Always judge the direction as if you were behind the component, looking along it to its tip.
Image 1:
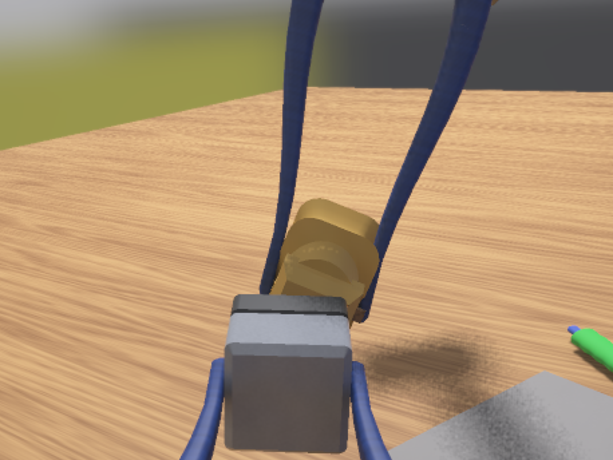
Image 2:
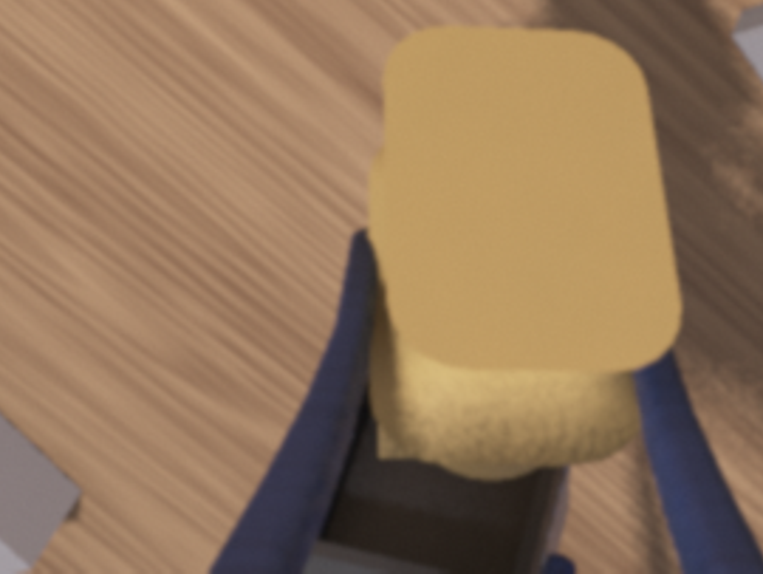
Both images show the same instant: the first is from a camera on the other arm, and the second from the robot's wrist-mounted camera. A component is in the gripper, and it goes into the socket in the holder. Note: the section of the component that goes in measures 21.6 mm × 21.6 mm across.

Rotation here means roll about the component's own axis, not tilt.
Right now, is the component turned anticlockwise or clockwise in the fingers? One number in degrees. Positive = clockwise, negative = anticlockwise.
-5

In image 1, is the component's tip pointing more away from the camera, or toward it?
toward

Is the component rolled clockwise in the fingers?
no
